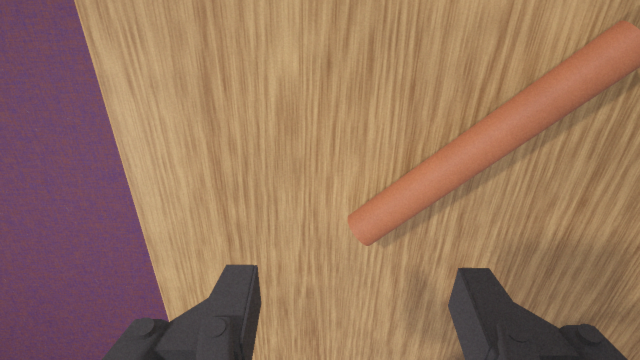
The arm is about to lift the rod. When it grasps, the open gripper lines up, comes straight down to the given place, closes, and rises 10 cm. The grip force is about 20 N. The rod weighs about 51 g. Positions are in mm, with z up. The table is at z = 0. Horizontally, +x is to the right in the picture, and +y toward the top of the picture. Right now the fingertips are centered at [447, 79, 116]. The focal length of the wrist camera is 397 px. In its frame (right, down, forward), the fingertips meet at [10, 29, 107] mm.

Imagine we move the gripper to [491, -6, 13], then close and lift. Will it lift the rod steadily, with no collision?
No

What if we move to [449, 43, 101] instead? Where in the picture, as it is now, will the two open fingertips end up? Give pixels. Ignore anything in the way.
[280, 322] and [429, 324]

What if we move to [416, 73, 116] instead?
[149, 296] and [336, 299]

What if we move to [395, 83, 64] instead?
[139, 168] and [277, 170]

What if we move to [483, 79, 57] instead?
[372, 170] and [505, 172]
